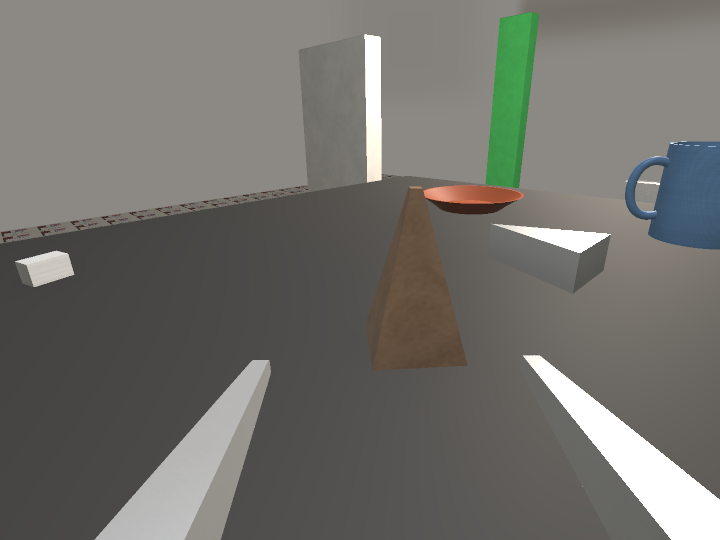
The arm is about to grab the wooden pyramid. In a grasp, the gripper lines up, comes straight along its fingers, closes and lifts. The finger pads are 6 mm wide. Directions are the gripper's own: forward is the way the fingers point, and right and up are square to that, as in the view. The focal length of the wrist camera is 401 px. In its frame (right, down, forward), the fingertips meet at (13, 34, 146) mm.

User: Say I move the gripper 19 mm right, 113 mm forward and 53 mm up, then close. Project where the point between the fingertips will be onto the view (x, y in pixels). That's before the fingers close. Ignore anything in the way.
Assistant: (414, 172)

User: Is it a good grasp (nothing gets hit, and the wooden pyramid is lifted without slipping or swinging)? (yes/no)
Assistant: no

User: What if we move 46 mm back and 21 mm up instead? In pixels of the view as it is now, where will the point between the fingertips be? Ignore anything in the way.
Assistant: (410, 401)

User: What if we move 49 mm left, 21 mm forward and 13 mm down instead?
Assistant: (275, 362)
